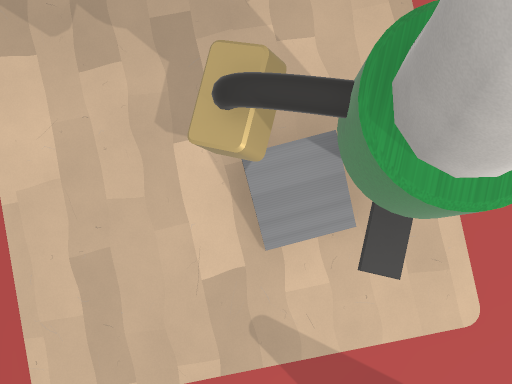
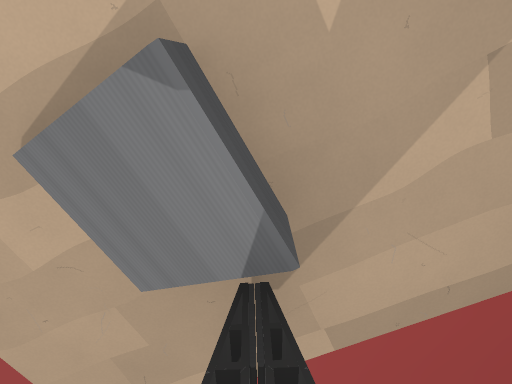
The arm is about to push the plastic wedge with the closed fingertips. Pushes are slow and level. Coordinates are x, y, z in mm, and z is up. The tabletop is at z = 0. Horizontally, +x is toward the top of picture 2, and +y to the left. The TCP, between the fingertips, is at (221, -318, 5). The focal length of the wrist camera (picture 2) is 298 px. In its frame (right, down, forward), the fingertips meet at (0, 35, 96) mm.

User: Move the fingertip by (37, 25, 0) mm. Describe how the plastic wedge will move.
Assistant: It slides, and turns clockwise by about 25° (seen from above).

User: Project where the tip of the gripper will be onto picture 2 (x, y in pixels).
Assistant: (161, 197)

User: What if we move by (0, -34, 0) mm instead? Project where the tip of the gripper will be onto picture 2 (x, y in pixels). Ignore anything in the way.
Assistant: (360, 298)

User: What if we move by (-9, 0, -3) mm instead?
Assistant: (255, 315)

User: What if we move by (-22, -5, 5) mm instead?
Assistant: (270, 362)

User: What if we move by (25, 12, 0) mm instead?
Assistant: (212, 236)
